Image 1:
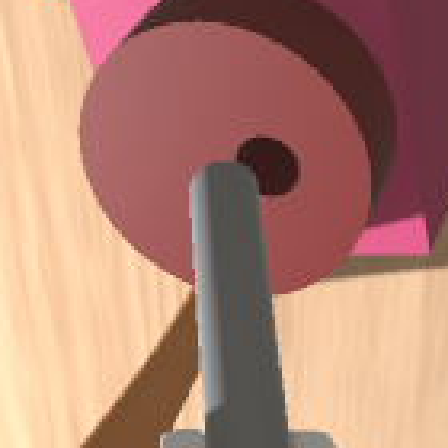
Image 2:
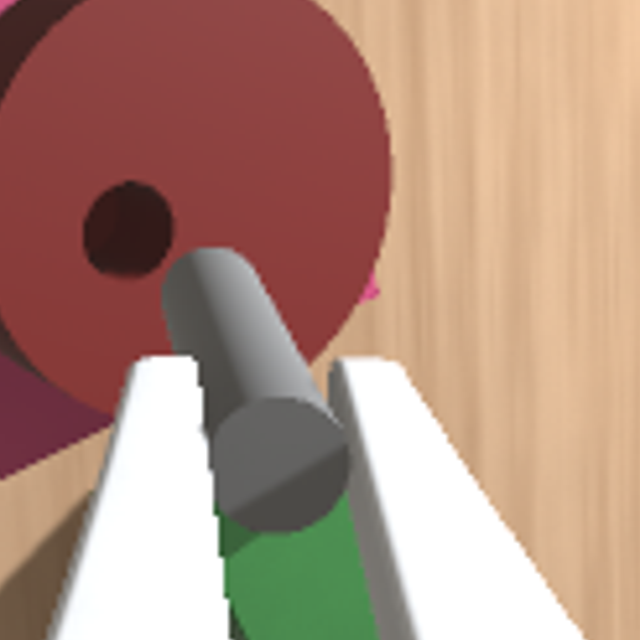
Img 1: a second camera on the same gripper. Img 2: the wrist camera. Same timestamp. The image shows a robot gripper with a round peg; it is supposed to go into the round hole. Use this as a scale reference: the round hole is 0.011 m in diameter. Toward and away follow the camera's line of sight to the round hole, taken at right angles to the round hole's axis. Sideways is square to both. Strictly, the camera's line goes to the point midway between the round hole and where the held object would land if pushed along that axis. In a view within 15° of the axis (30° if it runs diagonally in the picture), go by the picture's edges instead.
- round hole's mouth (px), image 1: (266, 167)
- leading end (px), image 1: (223, 189)
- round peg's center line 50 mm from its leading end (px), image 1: (246, 436)
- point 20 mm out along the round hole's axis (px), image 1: (223, 237)
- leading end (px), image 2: (210, 296)
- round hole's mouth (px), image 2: (128, 231)
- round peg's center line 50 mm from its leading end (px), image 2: (262, 425)
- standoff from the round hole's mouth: 15 mm
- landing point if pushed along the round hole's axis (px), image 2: (146, 270)
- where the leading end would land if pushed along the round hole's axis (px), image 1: (256, 140)
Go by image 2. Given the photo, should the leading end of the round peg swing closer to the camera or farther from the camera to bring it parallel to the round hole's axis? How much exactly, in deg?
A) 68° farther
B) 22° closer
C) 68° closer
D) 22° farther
B
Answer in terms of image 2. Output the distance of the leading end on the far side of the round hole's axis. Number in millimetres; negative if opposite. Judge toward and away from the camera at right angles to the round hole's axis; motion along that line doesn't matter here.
4
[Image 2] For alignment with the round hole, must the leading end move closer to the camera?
yes
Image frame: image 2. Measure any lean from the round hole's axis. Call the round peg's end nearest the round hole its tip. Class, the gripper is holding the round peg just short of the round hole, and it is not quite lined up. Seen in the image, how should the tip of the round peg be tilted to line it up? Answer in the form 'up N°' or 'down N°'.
down 9°
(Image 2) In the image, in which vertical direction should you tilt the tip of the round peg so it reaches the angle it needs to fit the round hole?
Down
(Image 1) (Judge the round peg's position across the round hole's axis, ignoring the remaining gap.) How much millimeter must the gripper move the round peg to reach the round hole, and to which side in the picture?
4 mm to the right
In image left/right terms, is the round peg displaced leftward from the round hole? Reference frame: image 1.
Yes
